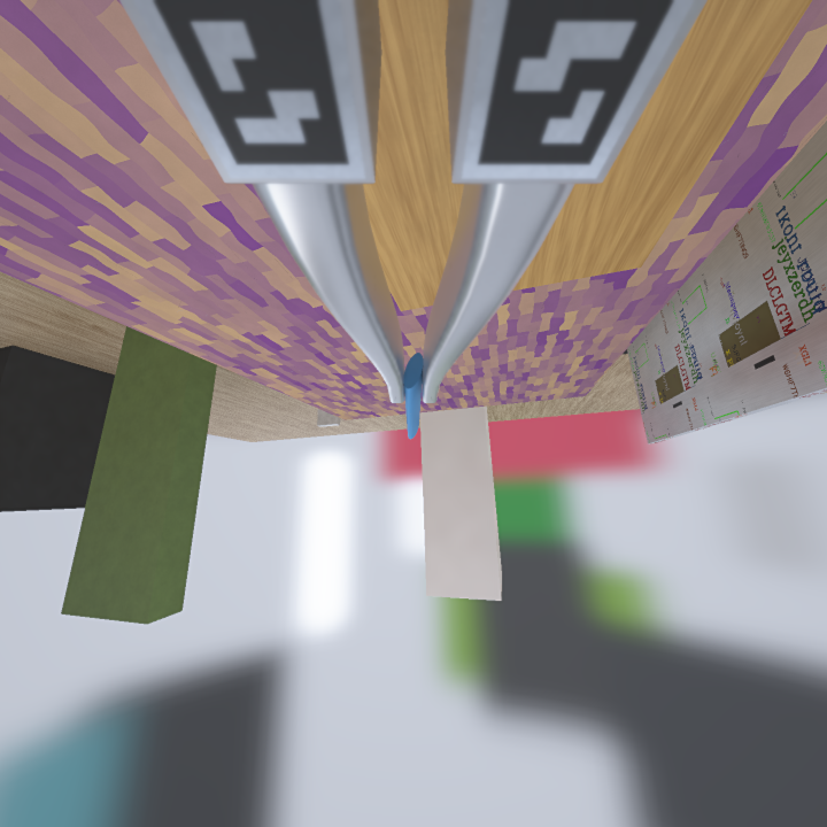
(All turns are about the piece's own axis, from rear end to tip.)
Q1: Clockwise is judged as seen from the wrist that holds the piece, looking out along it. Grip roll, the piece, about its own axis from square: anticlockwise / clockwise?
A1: clockwise
